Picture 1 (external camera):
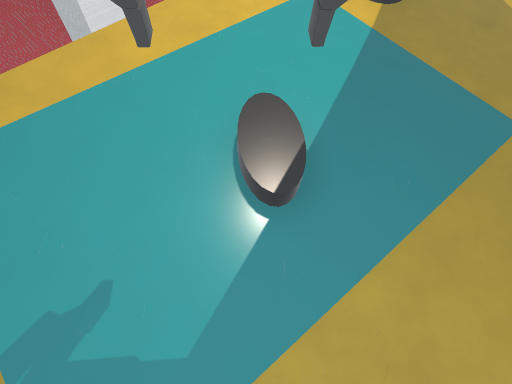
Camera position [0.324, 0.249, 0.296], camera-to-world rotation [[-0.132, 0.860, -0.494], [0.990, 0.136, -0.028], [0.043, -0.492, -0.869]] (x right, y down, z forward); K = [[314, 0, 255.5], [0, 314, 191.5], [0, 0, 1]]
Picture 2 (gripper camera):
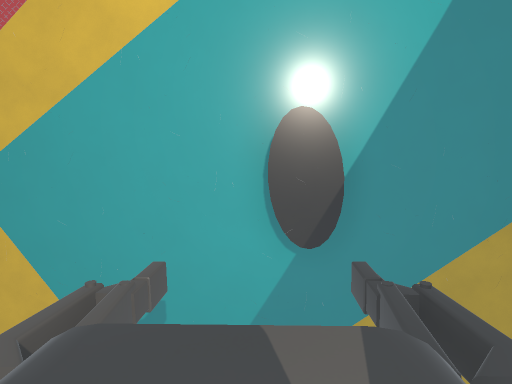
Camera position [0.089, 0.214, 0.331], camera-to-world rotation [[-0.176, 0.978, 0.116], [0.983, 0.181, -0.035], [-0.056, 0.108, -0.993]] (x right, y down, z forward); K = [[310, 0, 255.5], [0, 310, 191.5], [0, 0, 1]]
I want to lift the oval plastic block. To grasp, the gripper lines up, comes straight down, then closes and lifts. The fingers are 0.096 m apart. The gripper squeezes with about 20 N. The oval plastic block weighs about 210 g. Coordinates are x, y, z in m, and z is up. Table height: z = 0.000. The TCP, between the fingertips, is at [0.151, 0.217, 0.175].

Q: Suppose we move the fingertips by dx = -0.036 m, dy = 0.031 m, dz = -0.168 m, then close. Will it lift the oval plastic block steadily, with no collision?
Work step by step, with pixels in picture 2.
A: Open fingertips: [254, 188] and [347, 187]
Their height above the table: 0.007 m
Way in: clear.
The fingers overlap it by 0.022 m from their tips.
Width at the pads: 0.072 m
Once gripped, the pads press on it head-on.
Weight: about 210 g
Center of mass: [304, 178], 0.011 m horizontally from the middle of where it's gripped
The pads can hold that.
Answer: Yes.

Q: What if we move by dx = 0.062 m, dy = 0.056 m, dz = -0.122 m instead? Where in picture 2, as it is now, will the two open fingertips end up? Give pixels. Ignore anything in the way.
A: [260, 301] and [364, 302]

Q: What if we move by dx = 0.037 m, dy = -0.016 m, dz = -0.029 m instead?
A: [149, 310] and [301, 311]

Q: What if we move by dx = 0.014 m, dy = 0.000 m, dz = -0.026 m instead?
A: [177, 282] and [335, 283]

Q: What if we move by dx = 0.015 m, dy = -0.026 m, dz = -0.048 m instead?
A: [150, 264] and [290, 264]
